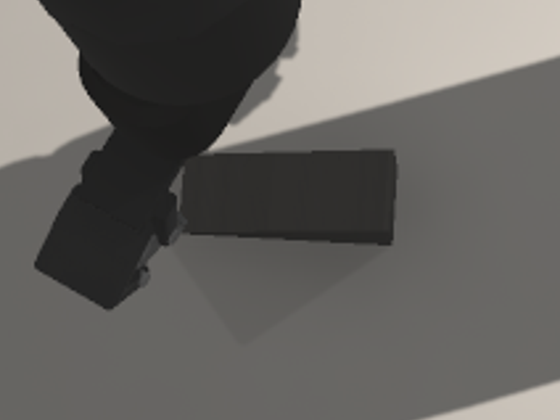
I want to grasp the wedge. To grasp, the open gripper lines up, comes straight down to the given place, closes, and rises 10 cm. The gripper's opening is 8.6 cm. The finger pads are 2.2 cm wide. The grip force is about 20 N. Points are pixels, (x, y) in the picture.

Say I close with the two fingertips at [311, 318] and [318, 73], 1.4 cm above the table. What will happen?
It's held firmly, and lifts cleanly.
